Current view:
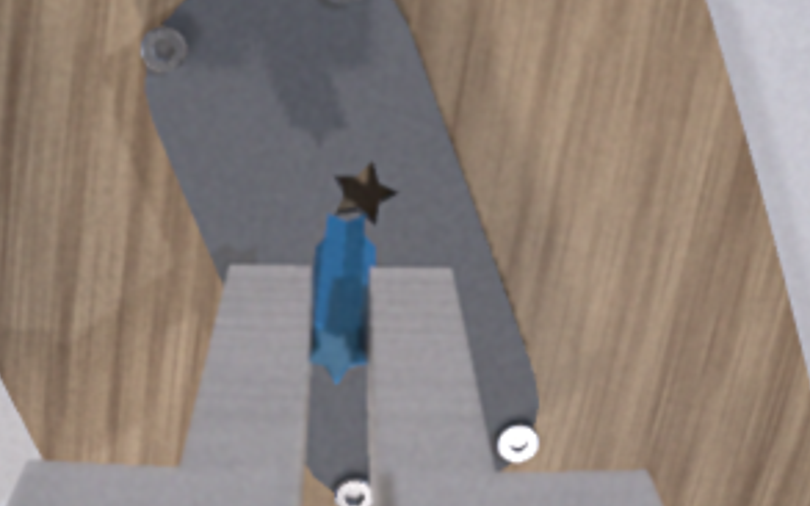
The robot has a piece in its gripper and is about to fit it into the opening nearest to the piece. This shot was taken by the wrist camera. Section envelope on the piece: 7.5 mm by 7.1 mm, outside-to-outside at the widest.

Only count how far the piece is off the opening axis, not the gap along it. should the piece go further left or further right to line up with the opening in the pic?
further right

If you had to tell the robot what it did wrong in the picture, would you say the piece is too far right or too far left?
I'd say it's too far left.

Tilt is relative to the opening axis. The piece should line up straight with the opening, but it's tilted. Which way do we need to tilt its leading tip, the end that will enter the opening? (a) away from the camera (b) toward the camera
a

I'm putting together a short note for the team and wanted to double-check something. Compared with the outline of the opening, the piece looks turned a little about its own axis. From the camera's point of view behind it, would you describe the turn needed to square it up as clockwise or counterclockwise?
Counterclockwise
